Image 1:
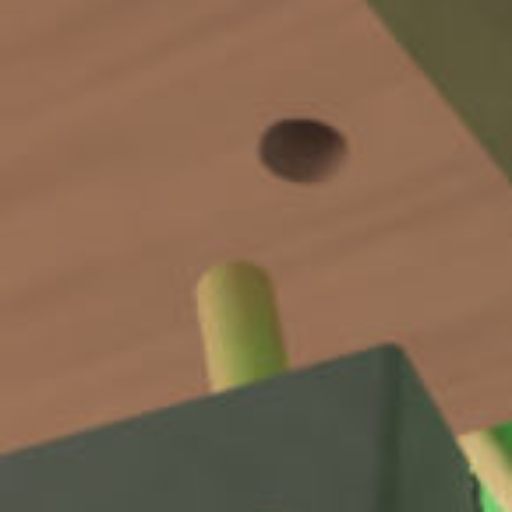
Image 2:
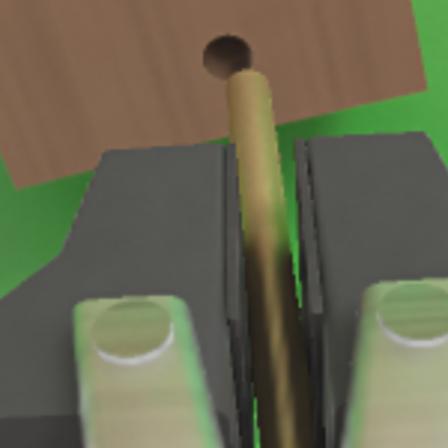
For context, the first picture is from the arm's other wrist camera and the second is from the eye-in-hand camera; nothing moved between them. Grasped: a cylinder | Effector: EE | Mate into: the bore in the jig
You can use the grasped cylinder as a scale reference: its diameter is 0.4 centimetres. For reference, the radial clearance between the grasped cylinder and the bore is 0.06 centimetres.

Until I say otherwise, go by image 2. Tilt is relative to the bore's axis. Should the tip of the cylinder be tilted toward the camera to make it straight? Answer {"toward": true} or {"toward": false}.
{"toward": false}
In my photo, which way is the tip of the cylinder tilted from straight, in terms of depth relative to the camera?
Toward the camera
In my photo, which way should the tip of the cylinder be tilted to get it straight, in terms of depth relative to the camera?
Away from the camera
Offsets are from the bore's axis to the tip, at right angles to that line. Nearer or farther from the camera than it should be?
nearer
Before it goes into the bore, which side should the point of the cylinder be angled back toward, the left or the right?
It should be angled back toward the right.
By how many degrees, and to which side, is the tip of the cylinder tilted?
2.6° to the left
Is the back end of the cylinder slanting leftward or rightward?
It slants rightward.
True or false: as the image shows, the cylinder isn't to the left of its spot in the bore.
True
